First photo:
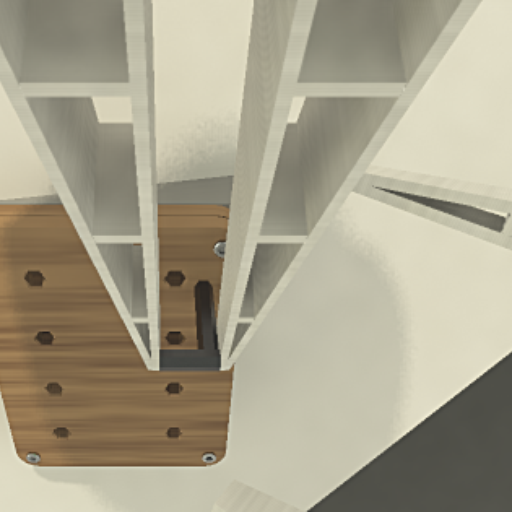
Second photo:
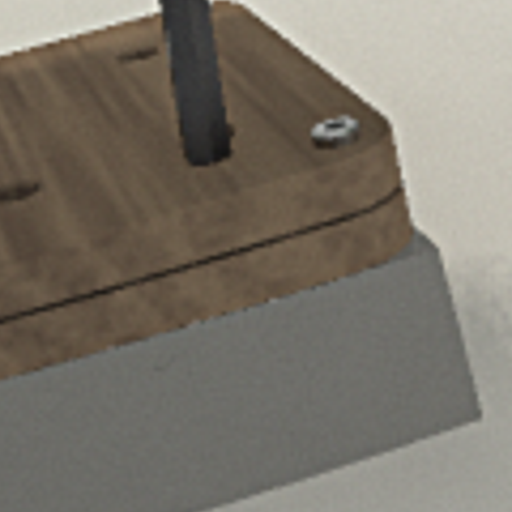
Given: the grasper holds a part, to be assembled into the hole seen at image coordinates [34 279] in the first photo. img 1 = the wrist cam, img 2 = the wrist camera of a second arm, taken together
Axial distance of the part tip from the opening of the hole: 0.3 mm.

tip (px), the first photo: [203, 286]
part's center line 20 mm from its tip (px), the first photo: [206, 331]
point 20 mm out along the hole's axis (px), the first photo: [21, 328]
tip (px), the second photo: [208, 158]
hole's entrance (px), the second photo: [140, 53]
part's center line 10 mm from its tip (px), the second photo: [192, 56]
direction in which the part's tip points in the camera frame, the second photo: [0.15, 0.98, 0.14]
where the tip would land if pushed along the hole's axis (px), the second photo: [209, 161]
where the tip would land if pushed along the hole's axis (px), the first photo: [203, 286]
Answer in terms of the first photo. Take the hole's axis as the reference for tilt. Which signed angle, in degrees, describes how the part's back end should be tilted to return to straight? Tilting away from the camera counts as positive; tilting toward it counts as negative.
+4°
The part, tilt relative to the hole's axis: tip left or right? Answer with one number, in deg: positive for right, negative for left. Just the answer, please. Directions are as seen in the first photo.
1
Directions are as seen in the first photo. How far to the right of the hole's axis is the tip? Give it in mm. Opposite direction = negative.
43.0
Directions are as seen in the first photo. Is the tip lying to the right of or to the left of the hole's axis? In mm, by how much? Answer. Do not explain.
43.0 mm right
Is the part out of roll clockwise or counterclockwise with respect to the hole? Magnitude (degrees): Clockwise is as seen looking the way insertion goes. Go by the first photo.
0 deg
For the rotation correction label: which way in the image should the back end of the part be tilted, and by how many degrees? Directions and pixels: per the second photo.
Left, 4°
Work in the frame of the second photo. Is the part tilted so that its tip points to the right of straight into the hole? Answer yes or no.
no
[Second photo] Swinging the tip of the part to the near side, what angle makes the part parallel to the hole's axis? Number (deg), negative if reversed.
-1
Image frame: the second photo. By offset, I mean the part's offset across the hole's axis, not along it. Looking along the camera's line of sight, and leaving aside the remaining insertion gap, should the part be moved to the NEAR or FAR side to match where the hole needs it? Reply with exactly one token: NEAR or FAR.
FAR
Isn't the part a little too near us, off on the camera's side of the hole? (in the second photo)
Yes
